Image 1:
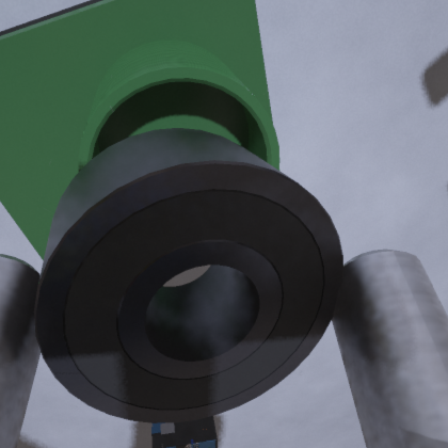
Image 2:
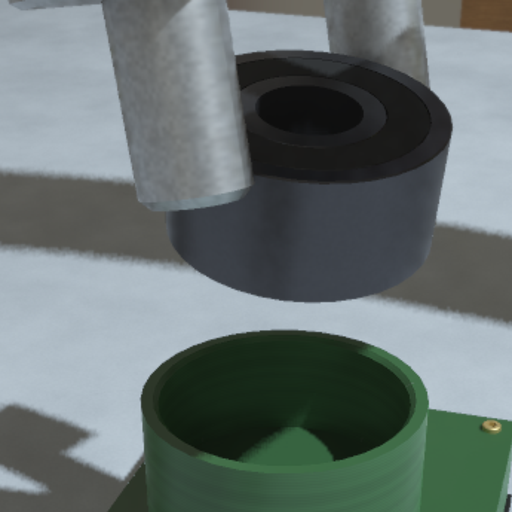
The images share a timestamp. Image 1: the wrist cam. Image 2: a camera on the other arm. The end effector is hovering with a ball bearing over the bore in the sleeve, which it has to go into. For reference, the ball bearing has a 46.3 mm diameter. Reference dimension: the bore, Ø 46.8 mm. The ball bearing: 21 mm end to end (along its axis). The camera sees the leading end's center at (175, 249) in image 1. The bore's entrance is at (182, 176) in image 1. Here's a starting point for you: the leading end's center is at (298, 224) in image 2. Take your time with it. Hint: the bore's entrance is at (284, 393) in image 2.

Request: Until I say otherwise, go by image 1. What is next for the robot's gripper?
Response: Swing the ball bearing's tail end 7.9° left and 7.8° farther from the camera, pivoting on its leading end. Move the ball bearing 4.6 mm right and 0.6 mm farther from the camera. Then slide it straight in.
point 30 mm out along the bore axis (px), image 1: (197, 242)
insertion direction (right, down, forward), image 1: [-0.14, -0.60, 0.79]
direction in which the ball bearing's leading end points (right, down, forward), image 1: [-0.25, -0.46, 0.85]
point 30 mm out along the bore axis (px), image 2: (285, 241)
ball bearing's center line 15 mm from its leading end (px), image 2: (306, 145)
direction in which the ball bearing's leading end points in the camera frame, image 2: [-0.05, 0.74, 0.67]
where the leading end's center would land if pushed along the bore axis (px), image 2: (296, 383)
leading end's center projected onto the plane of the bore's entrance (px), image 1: (165, 177)
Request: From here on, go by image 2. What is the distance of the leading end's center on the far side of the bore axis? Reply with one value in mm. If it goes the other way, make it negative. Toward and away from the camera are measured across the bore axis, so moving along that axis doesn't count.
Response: 3.9
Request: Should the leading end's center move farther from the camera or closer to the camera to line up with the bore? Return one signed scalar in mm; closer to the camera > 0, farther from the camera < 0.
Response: 3.9
